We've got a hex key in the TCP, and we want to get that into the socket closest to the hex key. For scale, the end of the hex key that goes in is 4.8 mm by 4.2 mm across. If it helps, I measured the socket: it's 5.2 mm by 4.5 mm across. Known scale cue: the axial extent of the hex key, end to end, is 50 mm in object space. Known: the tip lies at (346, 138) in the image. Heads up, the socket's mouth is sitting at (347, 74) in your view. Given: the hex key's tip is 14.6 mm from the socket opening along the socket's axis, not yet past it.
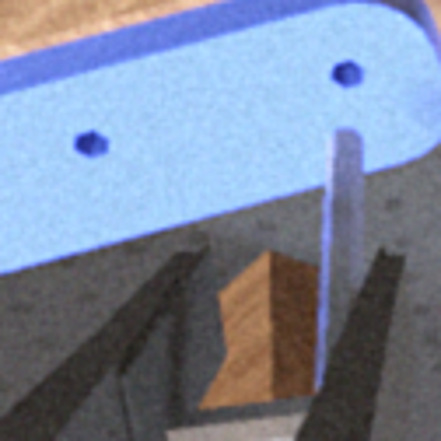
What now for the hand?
Twist the hex key 13.3° counterclockwise, as seen from its tail end. Then guide it straight in.
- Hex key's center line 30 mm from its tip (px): (341, 297)
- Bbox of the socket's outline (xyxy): [330, 60, 365, 88]
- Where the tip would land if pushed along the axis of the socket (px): (348, 75)
